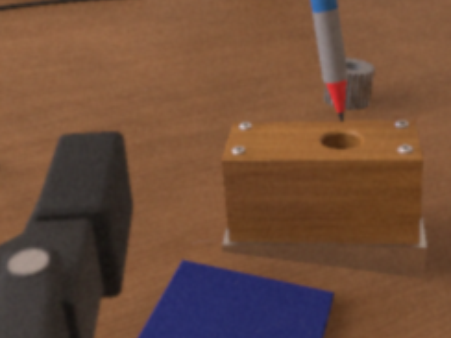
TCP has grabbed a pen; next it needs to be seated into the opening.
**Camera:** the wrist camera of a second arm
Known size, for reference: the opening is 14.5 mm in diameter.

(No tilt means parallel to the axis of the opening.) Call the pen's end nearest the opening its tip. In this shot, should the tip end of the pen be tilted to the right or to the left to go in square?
It should be tilted to the left.

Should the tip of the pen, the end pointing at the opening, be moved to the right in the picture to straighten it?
No

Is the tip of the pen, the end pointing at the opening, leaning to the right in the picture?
Yes

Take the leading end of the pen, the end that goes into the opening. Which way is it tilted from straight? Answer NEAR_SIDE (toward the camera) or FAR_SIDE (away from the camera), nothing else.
NEAR_SIDE
